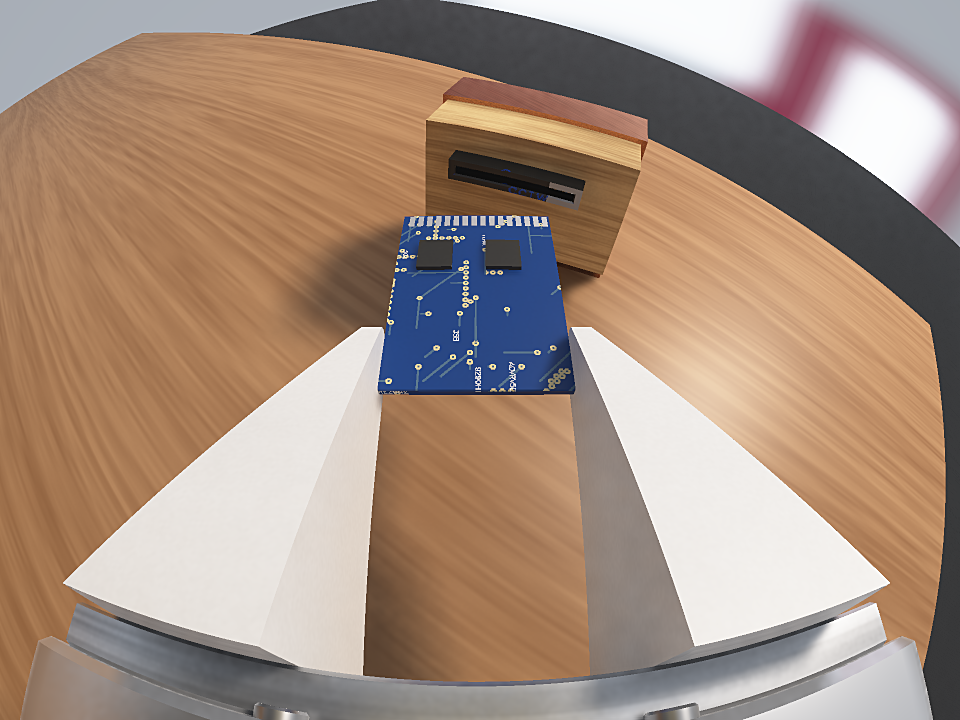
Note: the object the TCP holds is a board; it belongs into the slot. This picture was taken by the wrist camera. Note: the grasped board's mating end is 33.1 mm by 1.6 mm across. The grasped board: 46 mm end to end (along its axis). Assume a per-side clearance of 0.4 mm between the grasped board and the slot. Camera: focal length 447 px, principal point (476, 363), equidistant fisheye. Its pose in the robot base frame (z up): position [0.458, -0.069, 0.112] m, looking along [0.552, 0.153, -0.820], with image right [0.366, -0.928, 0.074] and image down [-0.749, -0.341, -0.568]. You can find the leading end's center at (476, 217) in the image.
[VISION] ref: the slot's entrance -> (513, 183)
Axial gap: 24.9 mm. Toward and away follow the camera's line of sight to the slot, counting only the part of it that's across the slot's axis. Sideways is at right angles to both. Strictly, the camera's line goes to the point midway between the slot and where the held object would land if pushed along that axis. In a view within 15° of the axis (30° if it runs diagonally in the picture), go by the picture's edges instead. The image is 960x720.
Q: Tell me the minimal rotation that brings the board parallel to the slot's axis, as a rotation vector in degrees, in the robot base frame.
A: [0, 1, -17]
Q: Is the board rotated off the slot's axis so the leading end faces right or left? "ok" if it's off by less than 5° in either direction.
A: left
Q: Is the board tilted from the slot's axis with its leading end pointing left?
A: yes
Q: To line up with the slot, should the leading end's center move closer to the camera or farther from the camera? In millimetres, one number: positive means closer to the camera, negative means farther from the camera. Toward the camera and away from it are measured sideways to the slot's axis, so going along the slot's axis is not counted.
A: -3.0
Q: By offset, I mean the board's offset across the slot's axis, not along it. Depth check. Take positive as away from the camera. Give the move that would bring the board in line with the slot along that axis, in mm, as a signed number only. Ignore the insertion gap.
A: +3.0
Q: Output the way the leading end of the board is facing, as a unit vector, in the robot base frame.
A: [0.93, 0.37, 0.02]
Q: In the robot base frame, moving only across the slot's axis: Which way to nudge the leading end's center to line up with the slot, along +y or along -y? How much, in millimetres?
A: -y, 3.2 mm
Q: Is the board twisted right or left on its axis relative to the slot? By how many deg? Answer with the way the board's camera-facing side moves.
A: left, 4.0°
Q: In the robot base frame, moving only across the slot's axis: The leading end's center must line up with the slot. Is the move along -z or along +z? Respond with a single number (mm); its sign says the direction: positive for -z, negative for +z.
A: +4.1
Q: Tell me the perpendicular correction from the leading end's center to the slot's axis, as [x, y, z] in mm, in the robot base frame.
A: [0.2, -3.2, -4.1]
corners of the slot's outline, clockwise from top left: (455, 166), (574, 195), (572, 202), (454, 173)
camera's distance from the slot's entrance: 12.7 cm
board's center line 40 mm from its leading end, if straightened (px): (407, 348)
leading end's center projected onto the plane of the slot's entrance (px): (503, 168)
